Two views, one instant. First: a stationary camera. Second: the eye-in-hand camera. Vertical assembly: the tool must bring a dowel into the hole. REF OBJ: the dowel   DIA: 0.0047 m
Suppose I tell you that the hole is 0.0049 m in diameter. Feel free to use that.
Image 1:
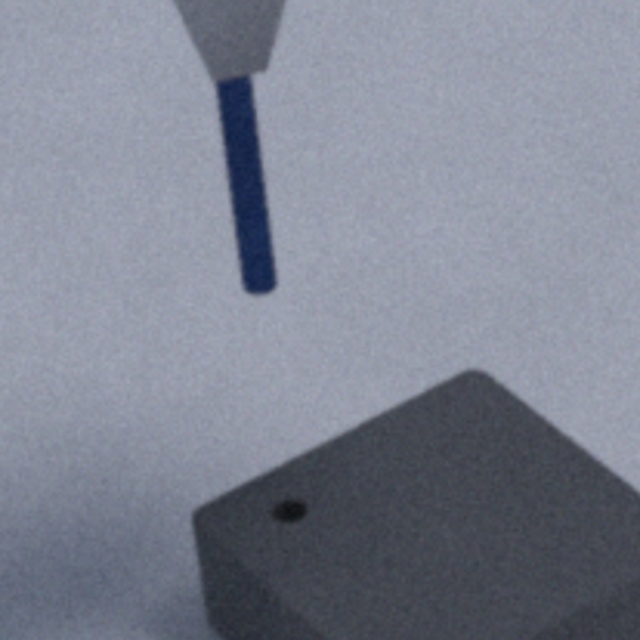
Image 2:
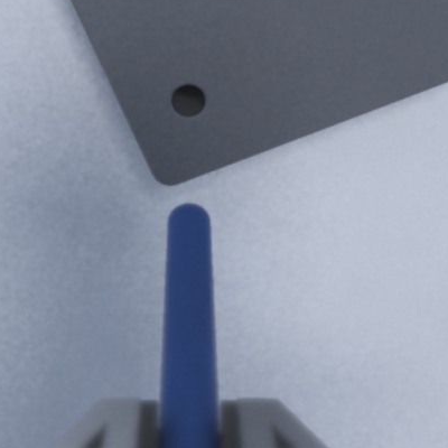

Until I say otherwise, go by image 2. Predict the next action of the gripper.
It's lined up and straight, so guide it straight in.
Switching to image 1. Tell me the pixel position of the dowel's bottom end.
[260, 284]
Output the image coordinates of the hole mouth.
[288, 509]
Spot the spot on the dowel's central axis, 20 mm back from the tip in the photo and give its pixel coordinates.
[243, 160]
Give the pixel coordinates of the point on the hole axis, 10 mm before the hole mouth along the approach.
[281, 455]
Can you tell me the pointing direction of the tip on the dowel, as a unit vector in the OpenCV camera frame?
[0.01, 0.76, 0.65]
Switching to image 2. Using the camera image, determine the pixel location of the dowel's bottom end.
[189, 222]
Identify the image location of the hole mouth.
[188, 101]
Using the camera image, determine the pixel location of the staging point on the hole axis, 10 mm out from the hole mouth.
[188, 126]
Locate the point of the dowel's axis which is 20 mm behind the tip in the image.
[189, 319]
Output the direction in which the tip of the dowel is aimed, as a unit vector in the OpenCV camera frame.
[0.00, -0.40, 0.92]
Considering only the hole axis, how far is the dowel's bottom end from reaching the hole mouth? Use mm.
39.6 mm
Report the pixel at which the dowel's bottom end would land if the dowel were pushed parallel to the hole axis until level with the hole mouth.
[189, 101]
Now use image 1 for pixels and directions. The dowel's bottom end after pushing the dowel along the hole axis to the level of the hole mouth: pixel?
[289, 510]
